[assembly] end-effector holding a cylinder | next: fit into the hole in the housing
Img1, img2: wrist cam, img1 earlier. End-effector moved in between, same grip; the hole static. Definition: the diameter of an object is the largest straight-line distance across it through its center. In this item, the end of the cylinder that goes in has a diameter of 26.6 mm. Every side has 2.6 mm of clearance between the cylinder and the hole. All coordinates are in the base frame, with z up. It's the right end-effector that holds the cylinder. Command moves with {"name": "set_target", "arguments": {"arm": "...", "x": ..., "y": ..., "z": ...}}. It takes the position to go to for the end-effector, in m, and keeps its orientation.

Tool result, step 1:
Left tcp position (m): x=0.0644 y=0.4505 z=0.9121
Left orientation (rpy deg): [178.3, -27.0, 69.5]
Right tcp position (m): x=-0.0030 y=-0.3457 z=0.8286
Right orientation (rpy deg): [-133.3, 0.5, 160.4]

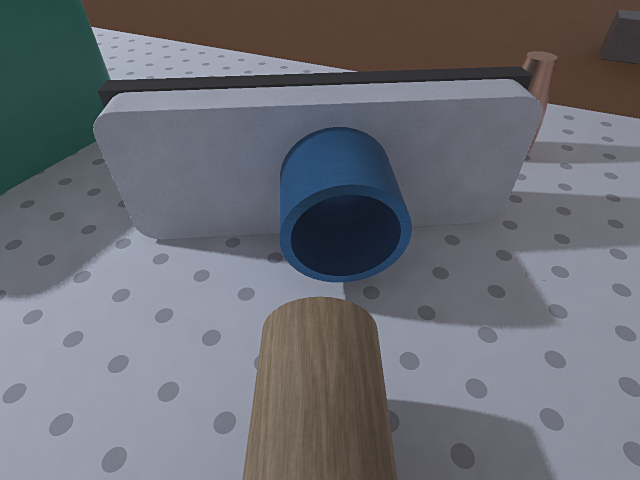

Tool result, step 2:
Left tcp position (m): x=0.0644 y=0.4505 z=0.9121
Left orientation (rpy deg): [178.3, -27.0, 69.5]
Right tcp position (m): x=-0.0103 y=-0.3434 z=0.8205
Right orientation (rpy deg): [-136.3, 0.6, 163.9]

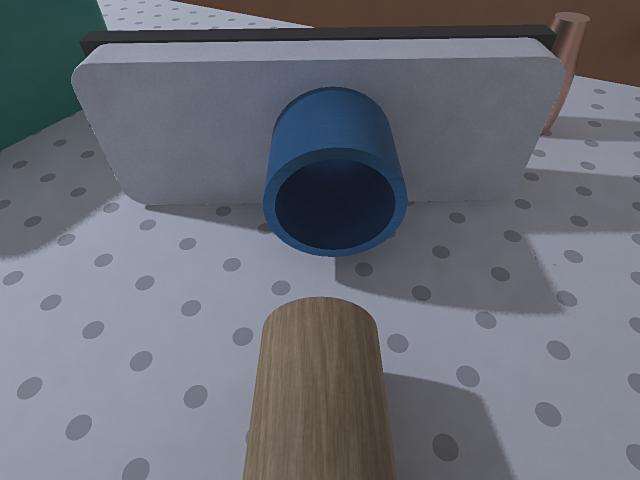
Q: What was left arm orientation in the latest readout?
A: [178.3, -27.0, 69.5]
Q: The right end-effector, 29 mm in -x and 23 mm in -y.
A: {"name": "set_target", "arguments": {"arm": "right", "x": -0.0393, "y": -0.3664, "z": 0.8205}}
